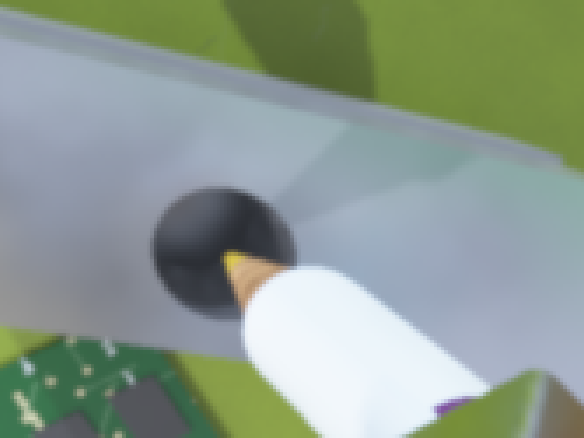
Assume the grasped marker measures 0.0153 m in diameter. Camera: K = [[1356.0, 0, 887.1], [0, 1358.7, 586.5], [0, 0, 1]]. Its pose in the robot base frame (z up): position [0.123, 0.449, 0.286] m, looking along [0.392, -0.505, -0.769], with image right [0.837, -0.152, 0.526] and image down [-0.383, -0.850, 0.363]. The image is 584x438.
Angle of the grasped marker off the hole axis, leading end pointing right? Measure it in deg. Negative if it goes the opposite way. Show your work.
Leading end at (231, 259)
50 mm back along its center line: (361, 375)
If it were straight, that would be at (302, 341)
The difference has a component of 52.8 px right
At about 9.59 px/mm, that's 52.8 / 9.59 = 5.5 mm
Its rear end leans asin(5.5 / 50) = 6° that way, so its leading end points left
=> -6

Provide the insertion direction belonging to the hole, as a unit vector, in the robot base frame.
[0.00, 0.00, -1.00]

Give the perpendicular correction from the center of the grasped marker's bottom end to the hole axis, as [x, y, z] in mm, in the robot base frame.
[-0.1, -0.2, 0.0]

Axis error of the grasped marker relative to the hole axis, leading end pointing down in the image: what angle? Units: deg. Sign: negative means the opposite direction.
-5

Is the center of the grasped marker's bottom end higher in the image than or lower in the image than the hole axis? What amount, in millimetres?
0.2 mm higher

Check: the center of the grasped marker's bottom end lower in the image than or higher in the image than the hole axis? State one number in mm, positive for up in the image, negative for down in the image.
0.2

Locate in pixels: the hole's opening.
(226, 255)

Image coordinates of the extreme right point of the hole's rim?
(296, 248)

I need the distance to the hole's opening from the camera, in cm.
21.5 cm

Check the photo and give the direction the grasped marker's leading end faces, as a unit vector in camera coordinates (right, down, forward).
[-0.61, -0.42, 0.67]

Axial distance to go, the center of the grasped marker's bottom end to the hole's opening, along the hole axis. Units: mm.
Hard to tell when looking along the axis: about 0 to 13 mm. A side view would help.

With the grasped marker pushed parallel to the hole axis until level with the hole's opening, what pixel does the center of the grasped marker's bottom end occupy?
(226, 253)
